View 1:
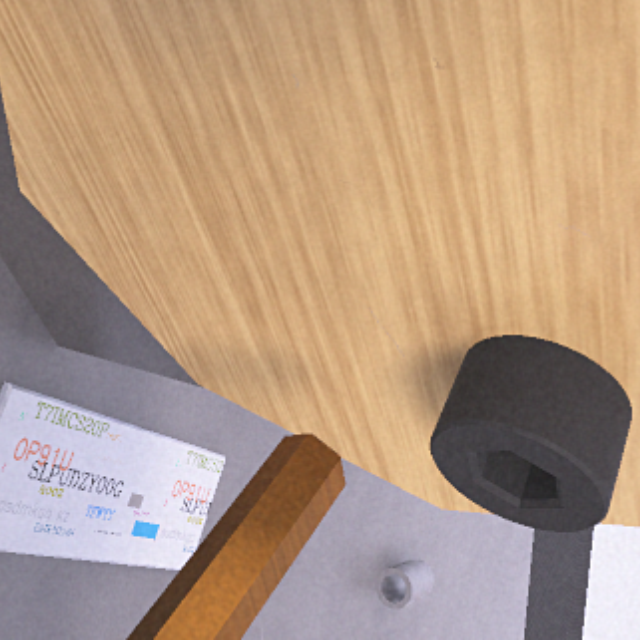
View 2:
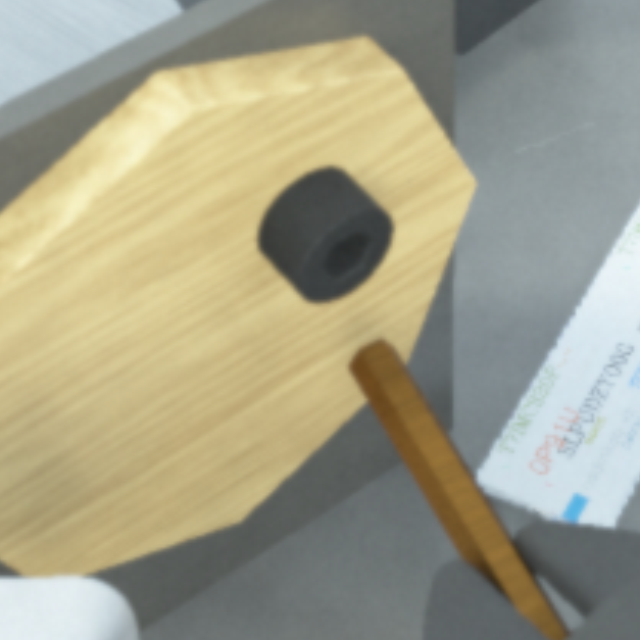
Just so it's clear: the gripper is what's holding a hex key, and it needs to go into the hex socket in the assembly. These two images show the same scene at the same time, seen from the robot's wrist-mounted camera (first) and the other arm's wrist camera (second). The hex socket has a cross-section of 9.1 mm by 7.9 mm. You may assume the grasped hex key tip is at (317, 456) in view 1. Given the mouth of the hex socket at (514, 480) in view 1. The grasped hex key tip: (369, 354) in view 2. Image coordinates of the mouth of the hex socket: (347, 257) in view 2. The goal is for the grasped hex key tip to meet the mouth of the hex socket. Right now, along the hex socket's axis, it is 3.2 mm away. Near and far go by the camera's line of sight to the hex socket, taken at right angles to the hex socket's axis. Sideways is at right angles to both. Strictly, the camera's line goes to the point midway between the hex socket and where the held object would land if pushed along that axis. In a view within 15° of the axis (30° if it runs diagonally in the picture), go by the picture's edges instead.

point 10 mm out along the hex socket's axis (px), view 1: (483, 574)
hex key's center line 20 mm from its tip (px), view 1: (204, 612)
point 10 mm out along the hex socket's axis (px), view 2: (388, 299)
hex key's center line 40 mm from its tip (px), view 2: (496, 563)
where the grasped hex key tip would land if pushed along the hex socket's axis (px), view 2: (357, 341)
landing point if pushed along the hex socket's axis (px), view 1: (329, 432)

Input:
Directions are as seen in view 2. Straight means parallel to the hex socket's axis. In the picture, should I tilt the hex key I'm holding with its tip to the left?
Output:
Yes

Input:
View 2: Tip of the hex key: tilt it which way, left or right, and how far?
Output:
10° to the left

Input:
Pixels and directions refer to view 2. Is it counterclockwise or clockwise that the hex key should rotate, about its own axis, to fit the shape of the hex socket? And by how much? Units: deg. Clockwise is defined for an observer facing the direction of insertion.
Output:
0°

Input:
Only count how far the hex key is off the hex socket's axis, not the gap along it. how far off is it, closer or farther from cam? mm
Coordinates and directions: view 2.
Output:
farther, 19 mm

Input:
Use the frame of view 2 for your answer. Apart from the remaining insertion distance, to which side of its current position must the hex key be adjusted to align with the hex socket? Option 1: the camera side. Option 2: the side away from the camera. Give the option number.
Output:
1

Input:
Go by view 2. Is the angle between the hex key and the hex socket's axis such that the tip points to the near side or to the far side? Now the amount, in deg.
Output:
near side, 1°

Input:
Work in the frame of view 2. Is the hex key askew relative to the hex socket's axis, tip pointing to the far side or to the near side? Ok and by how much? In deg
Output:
near side, 1°
